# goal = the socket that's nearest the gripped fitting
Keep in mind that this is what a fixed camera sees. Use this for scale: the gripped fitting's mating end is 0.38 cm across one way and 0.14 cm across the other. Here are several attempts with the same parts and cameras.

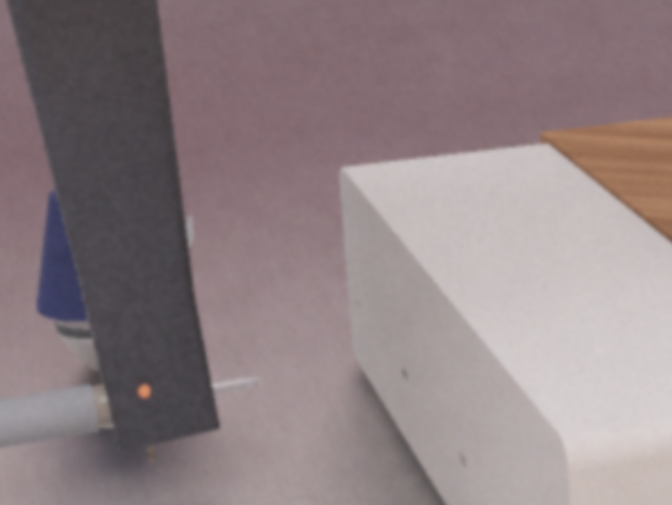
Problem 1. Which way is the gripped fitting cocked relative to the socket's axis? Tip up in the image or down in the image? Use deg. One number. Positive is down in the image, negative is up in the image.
-1.0
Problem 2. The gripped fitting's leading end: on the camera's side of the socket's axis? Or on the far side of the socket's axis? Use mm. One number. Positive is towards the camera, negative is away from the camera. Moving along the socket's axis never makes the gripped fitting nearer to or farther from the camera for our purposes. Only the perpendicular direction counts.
1
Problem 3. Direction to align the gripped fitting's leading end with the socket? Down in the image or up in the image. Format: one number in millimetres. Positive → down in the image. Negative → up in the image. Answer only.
2
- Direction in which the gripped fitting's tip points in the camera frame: [0.95, -0.16, 0.25]

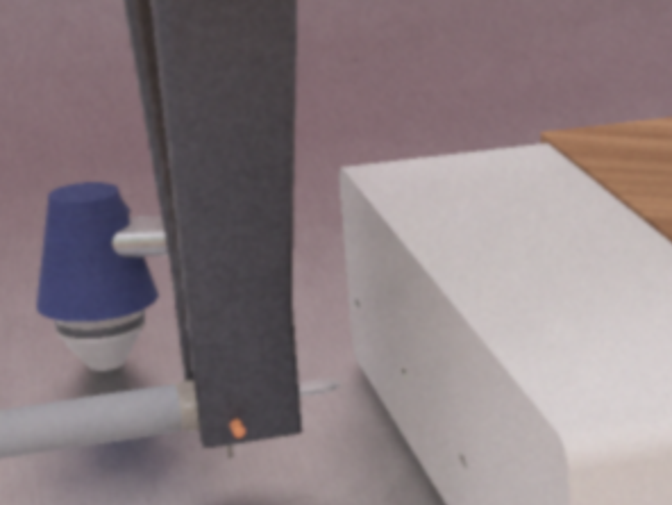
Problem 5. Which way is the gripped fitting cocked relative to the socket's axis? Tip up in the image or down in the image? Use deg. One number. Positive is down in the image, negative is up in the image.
0.0
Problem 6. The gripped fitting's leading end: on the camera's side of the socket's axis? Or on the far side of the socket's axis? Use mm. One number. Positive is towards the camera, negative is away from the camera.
0
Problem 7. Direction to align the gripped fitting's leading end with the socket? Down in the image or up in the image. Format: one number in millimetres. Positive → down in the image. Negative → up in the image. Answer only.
0
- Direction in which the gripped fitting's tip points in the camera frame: [0.95, -0.15, 0.29]

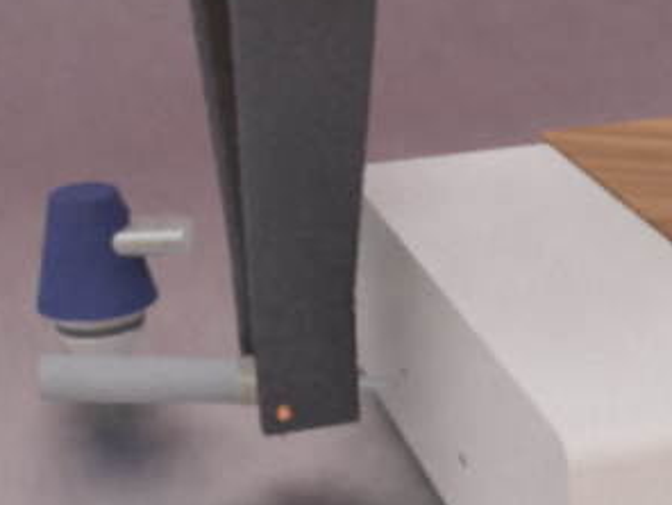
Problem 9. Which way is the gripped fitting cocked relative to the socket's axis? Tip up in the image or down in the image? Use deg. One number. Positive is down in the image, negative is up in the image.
9.5
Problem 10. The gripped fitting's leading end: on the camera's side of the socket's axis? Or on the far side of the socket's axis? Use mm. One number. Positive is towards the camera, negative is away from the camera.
-1
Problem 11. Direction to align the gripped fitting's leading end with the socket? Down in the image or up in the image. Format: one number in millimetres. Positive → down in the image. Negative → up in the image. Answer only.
-1
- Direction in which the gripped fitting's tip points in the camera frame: [0.99, 0.02, 0.15]

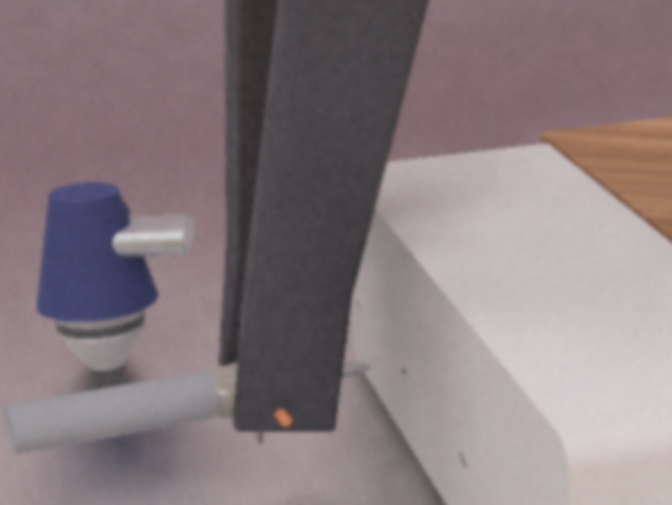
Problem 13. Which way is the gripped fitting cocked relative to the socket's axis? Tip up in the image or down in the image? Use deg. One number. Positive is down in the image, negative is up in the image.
-1.5
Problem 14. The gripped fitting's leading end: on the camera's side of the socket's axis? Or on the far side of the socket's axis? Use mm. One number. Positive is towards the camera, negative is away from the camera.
2
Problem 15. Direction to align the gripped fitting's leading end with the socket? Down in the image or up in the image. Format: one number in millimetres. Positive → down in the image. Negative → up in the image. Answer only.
2
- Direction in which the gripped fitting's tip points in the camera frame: [0.89, -0.17, 0.42]

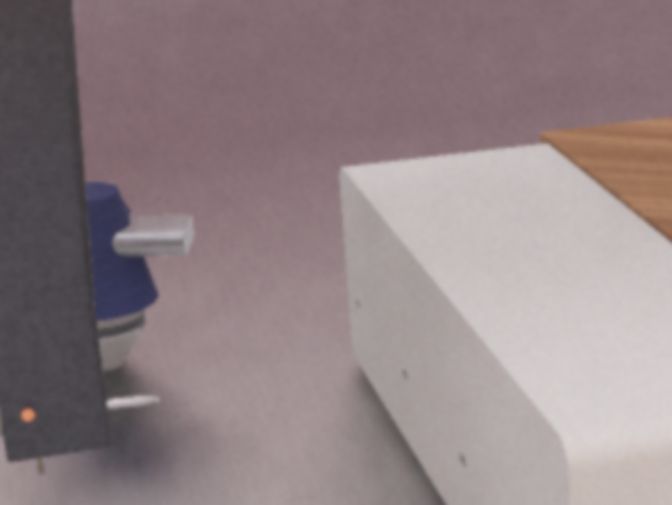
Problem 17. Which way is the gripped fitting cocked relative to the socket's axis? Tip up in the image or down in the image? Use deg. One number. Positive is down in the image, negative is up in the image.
2.5
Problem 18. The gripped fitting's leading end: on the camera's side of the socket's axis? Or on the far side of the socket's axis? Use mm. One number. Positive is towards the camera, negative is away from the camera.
1
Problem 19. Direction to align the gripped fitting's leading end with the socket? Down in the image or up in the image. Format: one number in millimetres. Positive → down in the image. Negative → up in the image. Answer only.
2
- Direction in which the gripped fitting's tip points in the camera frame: [0.98, -0.11, 0.19]

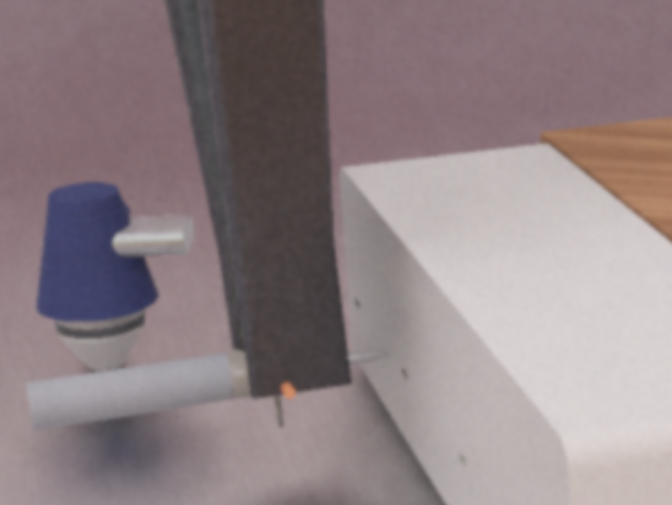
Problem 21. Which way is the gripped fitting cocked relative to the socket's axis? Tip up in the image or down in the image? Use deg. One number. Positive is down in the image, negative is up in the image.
-0.3
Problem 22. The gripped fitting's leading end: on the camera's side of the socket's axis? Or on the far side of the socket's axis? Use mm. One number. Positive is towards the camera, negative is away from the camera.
0
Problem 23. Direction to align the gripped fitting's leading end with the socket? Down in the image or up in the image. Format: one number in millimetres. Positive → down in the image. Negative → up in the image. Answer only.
4
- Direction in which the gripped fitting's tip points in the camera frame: [0.95, -0.15, 0.28]

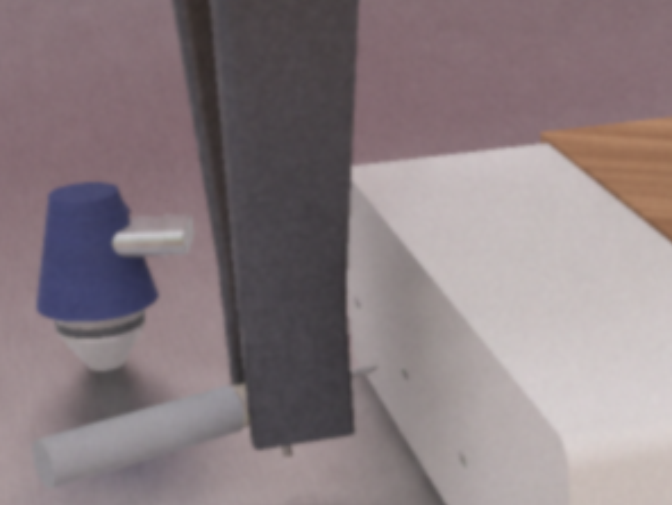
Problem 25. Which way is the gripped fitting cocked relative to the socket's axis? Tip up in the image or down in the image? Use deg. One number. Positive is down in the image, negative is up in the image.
-6.9
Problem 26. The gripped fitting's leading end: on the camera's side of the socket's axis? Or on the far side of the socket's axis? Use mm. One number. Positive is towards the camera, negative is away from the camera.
1
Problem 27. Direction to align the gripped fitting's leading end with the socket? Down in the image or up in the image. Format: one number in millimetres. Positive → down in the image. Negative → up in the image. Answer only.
2
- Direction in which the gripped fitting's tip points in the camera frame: [0.79, -0.25, 0.57]

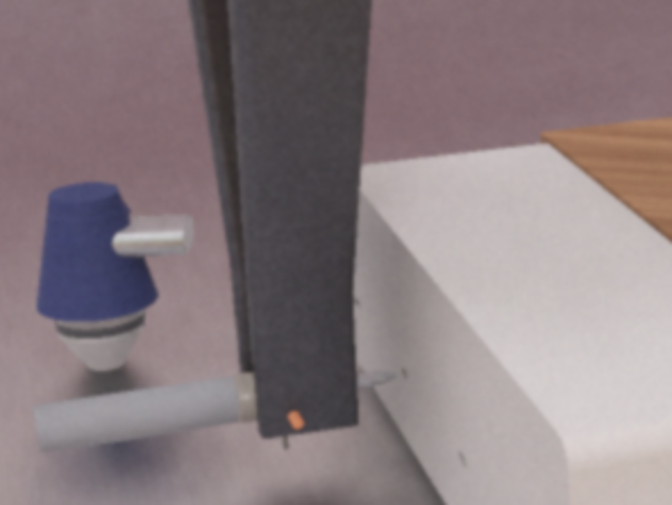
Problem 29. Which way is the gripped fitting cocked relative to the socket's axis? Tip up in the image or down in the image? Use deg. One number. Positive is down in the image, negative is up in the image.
-0.1
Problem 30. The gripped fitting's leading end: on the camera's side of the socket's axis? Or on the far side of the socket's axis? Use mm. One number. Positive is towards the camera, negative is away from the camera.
0
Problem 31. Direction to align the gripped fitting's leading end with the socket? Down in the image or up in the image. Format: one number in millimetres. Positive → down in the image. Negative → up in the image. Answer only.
0
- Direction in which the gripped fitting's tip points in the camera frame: [0.95, -0.15, 0.29]
